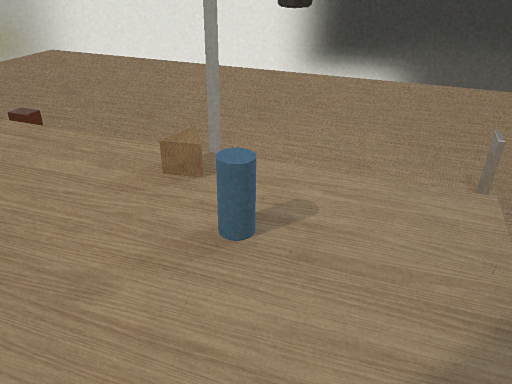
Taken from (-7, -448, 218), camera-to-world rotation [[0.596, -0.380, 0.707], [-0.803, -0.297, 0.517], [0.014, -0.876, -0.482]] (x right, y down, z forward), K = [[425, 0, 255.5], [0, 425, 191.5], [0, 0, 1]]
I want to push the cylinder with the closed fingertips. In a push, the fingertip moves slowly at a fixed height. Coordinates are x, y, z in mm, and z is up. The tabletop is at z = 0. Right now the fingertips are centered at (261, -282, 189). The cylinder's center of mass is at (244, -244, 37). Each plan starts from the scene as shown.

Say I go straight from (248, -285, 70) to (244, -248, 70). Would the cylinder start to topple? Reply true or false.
true

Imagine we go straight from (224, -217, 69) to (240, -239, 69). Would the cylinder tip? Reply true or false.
true
